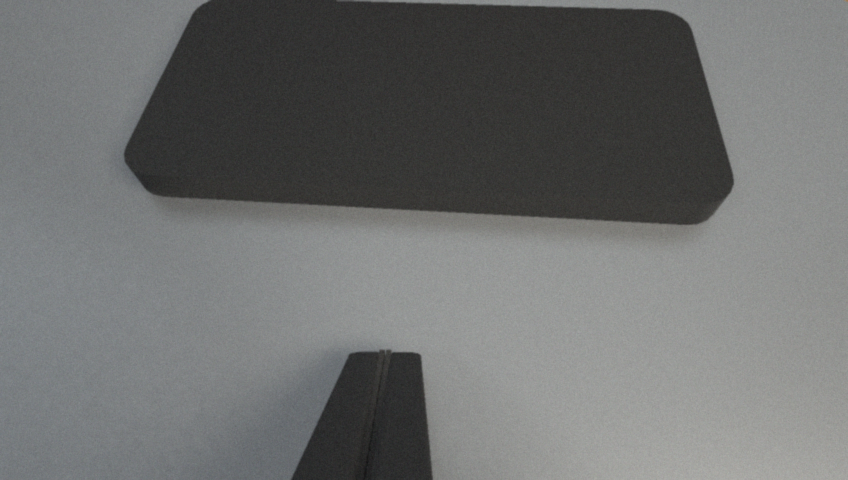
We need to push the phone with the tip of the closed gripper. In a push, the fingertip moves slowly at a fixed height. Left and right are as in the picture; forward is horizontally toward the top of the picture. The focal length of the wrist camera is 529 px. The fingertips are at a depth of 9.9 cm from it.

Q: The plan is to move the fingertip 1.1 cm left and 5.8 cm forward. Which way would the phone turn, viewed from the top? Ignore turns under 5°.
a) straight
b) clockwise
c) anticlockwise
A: b

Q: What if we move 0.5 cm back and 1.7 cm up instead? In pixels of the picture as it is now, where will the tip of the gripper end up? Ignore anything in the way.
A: [375, 357]
